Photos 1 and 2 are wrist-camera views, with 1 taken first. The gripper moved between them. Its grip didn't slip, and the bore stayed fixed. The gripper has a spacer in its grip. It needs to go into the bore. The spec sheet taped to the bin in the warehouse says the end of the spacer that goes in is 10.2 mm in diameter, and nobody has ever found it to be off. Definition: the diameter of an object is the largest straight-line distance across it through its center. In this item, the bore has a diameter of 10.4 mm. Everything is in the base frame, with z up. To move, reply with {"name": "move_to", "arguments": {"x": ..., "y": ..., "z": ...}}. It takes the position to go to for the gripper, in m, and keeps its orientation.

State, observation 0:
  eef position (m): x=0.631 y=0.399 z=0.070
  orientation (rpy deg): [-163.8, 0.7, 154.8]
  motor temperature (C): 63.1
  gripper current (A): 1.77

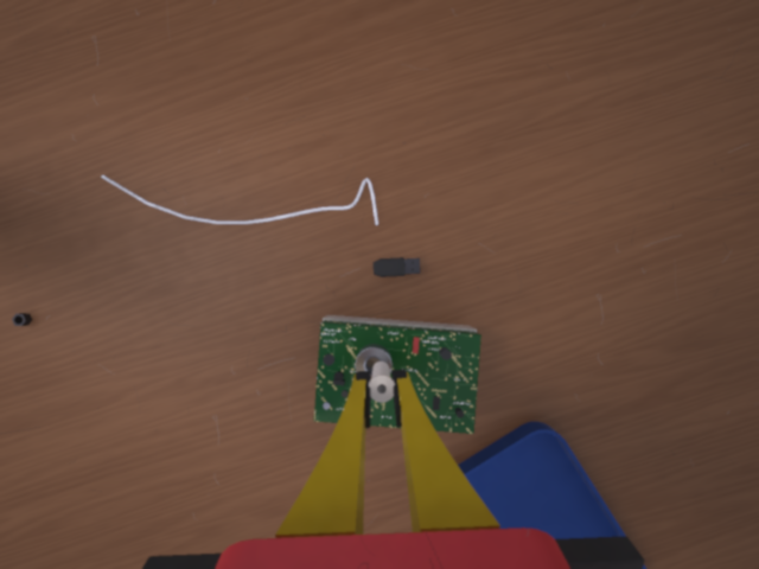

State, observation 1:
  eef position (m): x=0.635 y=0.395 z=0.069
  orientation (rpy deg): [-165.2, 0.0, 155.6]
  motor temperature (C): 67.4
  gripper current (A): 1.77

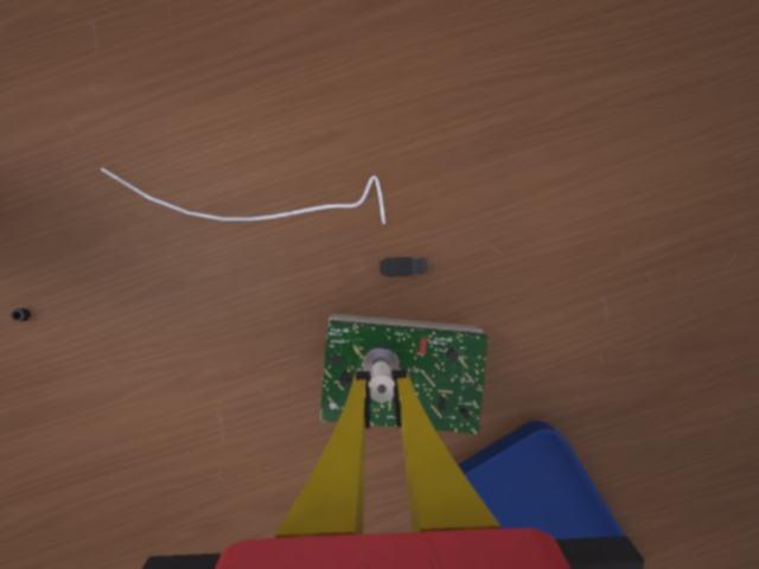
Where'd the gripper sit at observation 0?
x=0.631 y=0.399 z=0.070
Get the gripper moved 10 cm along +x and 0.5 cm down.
{"name": "move_to", "arguments": {"x": 0.735, "y": 0.395, "z": 0.064}}
